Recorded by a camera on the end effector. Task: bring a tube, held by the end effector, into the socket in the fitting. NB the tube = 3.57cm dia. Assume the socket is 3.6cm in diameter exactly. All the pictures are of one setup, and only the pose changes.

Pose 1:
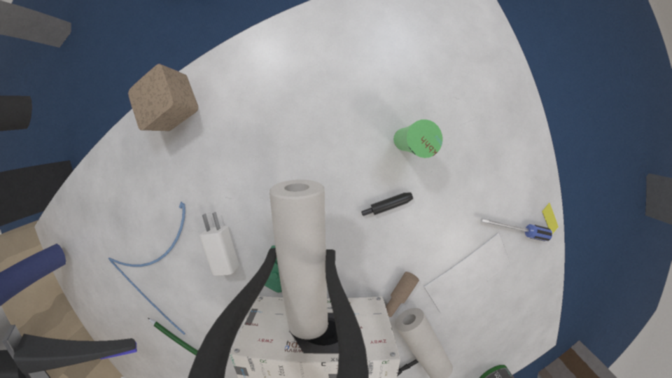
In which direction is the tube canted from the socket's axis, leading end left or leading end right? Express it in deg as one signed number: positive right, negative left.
0.0
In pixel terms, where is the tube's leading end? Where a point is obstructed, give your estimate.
(307, 323)
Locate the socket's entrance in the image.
(324, 330)

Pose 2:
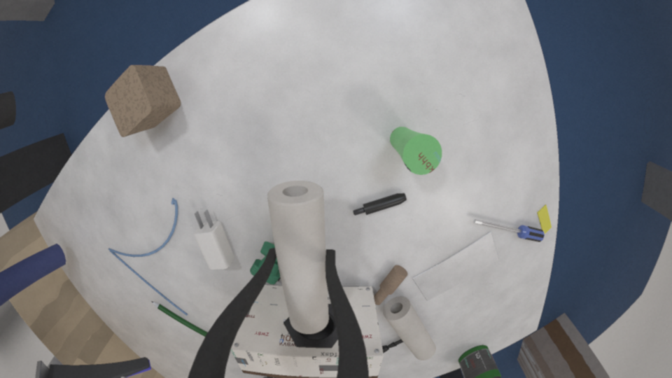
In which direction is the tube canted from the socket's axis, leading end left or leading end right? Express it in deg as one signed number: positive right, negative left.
0.7
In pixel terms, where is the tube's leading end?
(309, 318)
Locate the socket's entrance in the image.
(315, 323)

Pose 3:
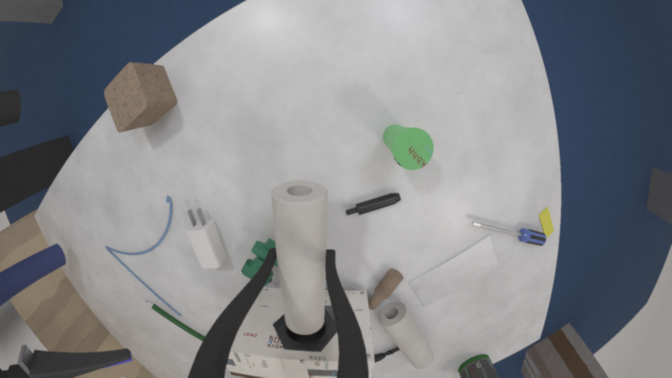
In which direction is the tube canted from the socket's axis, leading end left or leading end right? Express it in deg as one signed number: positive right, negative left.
-1.7
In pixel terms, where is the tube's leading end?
(304, 319)
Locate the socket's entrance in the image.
(305, 326)

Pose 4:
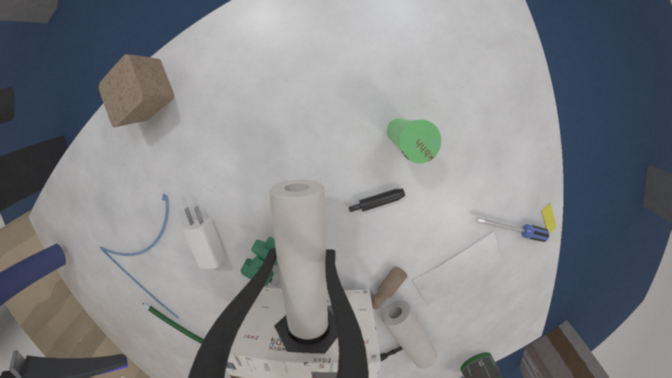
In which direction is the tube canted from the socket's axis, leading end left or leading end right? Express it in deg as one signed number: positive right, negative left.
0.0
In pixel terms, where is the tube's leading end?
(307, 323)
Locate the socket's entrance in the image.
(308, 327)

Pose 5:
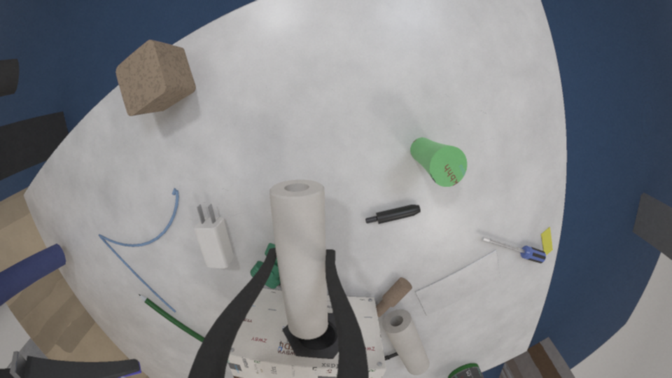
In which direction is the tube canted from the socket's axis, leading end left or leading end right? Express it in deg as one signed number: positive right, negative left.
5.2
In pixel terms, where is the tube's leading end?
(307, 323)
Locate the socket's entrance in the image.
(316, 332)

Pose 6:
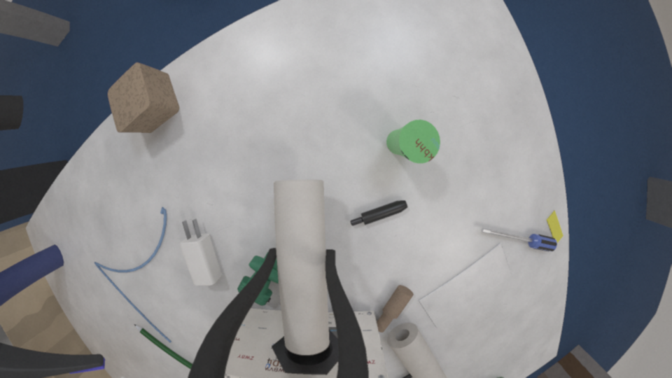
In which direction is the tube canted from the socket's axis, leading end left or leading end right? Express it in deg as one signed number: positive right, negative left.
-0.9
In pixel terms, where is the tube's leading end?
(307, 342)
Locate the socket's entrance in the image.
(308, 348)

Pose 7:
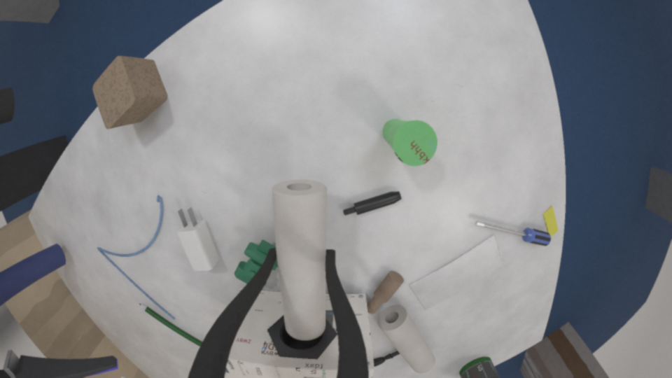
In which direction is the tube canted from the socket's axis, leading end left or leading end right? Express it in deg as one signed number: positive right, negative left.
-1.8
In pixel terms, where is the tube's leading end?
(305, 325)
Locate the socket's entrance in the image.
(301, 332)

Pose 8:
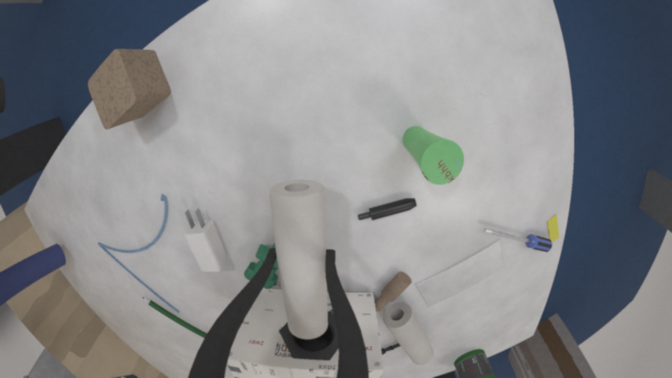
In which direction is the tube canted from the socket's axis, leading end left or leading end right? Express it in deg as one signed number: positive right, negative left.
1.3
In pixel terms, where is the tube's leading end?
(307, 323)
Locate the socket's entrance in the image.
(313, 333)
